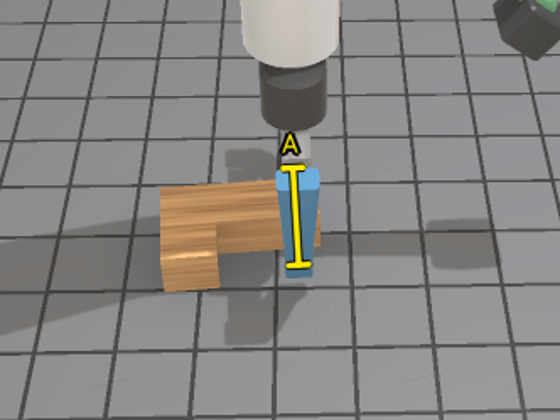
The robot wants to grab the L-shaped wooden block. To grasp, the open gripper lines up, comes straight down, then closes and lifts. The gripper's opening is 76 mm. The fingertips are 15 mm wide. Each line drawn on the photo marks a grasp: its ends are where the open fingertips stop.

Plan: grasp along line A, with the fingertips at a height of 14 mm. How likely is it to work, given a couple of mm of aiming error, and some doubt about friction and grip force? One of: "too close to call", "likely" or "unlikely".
likely
